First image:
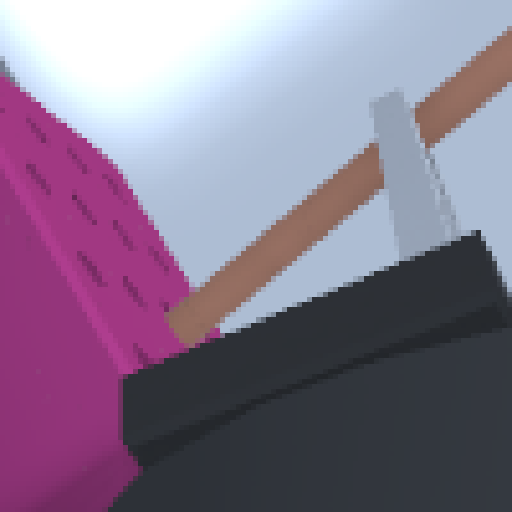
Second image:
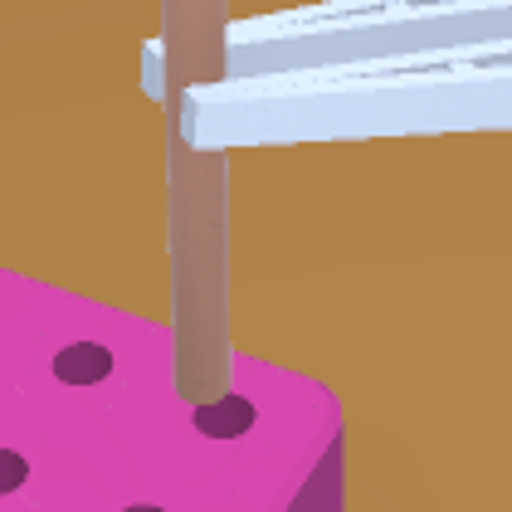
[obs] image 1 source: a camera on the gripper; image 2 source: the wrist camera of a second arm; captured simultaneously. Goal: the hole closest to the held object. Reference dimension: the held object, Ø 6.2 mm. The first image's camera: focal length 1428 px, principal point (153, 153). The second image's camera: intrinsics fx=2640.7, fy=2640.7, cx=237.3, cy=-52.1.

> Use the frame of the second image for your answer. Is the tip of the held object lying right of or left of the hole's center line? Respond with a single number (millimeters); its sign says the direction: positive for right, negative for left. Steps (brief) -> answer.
Tip at (202, 383), hole at (224, 415)
Gap along the axis ≈ 6.3 mm
Pushed straight in, it lands at (205, 424)
Its miss has a component of 19.4 px left
Scale that way ≈ 9.13 px/mm
Offset = 19.4 / 9.13 = 2.1 mm
Answer: -2.1
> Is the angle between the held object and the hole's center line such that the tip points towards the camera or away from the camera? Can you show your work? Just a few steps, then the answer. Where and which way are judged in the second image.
If it were straight, the held object would be seen about 45° from end-on
It's seen about 40° from end-on
Its rear end leans 45 - 40 = 5° towards the camera, so its tip points away from the camera
Answer: Away
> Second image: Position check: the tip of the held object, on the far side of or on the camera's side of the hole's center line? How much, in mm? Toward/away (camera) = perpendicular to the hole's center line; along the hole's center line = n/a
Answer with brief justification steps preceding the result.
The second image: tip at (202, 383), hole at (224, 415)
The first image: tip at (178, 330), hole at (148, 364)
Let g be the gap along the axis, d the offset away from the second image's camera, and s the offset to the right in the second image
s ≈ -2.1 mm
In the second image it looks 3.6 mm out along the axis: 0.69 g + 0.72 d = 3.6
In the first image it looks -1.5 mm across the axis (down is positive): 0.98 d + 0.2 s = -1.5
Solving: g = 6.4 mm, d = -1.1 mm
Answer: 1.1 mm to the camera's side
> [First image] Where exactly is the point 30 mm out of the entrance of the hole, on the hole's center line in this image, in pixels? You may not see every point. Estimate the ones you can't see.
(313, 247)
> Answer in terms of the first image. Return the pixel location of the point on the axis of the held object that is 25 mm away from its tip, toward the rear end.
(307, 223)
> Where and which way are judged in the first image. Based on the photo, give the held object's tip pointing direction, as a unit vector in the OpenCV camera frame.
[-0.75, 0.64, 0.15]
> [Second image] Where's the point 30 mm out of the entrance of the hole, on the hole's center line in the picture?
(211, 211)
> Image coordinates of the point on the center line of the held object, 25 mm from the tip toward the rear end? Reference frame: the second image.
(198, 223)
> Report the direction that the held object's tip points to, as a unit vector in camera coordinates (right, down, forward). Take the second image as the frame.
[0.01, 0.76, 0.65]
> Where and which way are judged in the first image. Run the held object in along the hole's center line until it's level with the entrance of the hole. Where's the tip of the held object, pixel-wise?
(144, 354)
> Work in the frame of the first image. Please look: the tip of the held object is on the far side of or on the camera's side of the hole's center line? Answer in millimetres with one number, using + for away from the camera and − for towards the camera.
1.9
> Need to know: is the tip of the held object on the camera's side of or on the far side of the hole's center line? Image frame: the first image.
Far side
